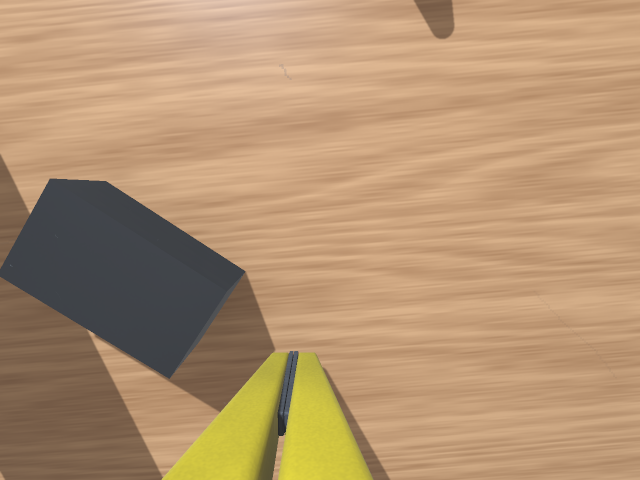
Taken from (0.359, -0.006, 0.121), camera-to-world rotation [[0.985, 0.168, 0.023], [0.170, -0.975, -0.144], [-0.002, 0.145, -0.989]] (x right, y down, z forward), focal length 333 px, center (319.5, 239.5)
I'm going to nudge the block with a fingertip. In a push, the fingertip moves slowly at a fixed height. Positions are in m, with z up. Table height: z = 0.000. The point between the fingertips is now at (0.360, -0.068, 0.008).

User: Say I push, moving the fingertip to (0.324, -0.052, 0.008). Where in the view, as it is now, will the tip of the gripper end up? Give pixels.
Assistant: (199, 302)

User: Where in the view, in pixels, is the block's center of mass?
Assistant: (135, 272)

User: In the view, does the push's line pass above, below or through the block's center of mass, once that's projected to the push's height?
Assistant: Through it

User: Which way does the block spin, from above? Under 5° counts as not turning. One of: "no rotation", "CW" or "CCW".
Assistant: no rotation

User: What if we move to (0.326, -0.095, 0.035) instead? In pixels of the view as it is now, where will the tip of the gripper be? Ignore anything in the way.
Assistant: (156, 476)

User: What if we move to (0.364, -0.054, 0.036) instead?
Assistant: (308, 369)
